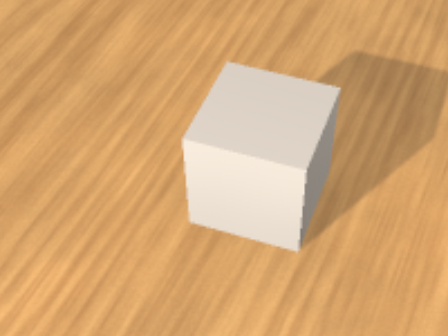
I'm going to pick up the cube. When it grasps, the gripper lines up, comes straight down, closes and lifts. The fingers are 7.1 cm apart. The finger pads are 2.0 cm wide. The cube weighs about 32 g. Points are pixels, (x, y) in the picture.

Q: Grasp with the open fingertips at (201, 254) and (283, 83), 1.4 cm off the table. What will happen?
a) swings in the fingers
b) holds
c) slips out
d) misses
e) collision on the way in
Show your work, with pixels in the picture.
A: Way in: clear.
The fingers overlap it by 1.9 cm from their tips.
Width at the pads: 3.2 cm
Once gripped, the pads press on it head-on.
Weight: about 32 g
Center of mass: (262, 157), 0.5 cm horizontally from the middle of where it's gripped
The pads can hold that.
Answer: b
